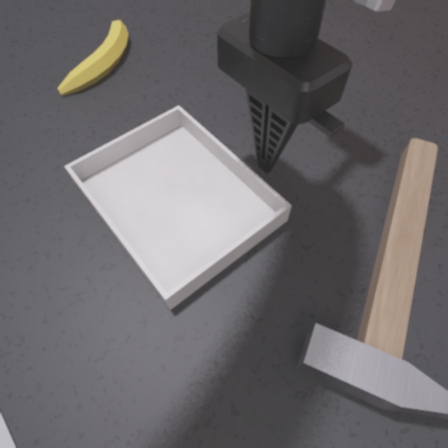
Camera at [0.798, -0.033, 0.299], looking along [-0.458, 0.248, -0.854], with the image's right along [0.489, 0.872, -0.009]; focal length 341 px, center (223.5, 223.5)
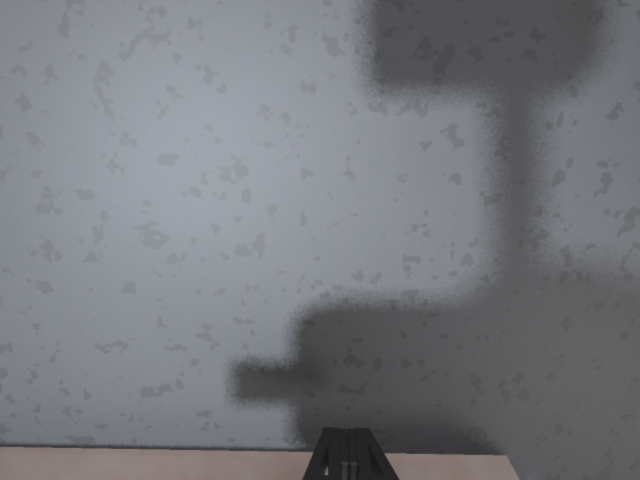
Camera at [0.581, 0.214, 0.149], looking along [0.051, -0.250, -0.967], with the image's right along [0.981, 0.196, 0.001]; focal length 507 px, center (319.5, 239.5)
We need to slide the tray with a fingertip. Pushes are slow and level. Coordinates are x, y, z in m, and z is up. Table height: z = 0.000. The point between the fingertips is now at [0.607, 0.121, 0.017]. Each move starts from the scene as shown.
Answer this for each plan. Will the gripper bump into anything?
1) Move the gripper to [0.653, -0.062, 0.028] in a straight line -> Yes.
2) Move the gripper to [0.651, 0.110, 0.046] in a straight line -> No.
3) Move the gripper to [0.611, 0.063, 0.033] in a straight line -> Yes.
